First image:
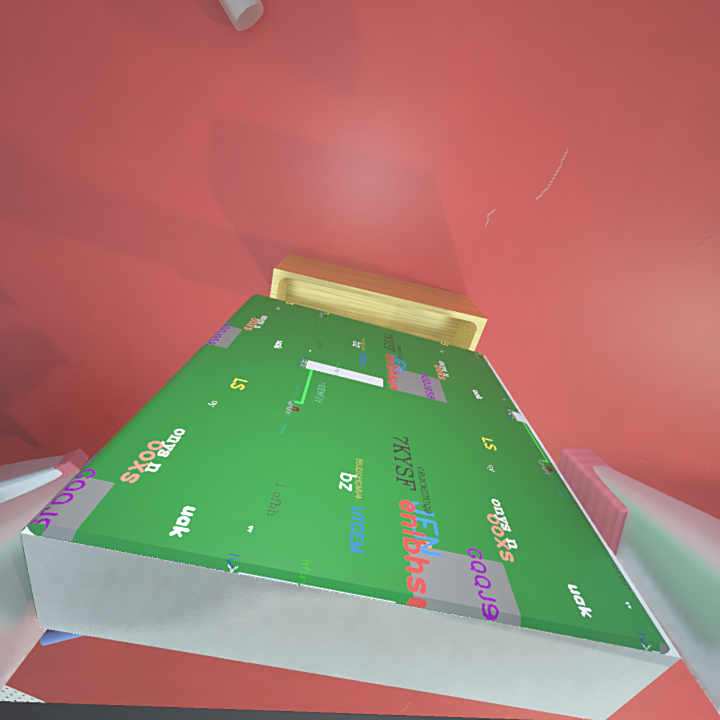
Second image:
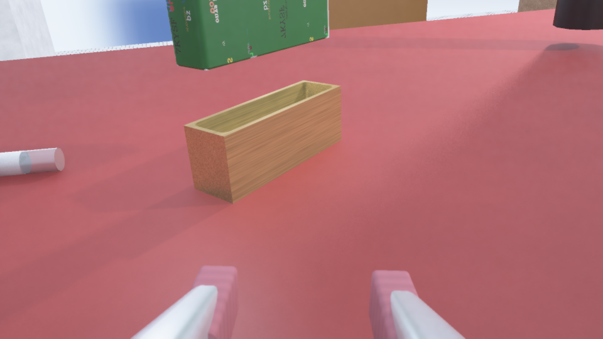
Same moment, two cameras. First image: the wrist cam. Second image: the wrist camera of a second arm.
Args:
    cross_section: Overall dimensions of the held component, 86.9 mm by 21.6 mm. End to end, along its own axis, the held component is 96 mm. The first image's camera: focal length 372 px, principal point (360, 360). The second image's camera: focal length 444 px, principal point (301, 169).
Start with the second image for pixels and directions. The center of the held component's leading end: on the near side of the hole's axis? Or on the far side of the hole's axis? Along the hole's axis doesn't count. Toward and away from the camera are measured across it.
Near side

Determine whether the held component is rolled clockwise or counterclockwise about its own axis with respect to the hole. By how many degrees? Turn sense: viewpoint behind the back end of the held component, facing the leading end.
2° clockwise

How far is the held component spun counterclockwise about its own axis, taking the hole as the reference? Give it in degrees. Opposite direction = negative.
-2

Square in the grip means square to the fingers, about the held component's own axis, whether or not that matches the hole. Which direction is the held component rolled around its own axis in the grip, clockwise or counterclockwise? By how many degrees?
14° clockwise
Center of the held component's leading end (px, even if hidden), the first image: (364, 349)
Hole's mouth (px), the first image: (375, 324)
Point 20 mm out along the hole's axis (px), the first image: (375, 342)
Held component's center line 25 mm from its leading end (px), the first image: (363, 383)
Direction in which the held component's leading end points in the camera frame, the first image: [0.02, -0.44, 0.90]
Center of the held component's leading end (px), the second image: (260, 50)
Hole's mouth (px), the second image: (270, 103)
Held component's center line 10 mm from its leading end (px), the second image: (258, 29)
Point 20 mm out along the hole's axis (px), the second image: (267, 65)
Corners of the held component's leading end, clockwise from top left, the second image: (175, 65), (300, 35), (328, 37), (204, 70)
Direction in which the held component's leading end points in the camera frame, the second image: [0.05, 0.90, 0.44]
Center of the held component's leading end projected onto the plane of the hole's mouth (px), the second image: (265, 105)
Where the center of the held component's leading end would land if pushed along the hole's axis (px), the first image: (364, 322)
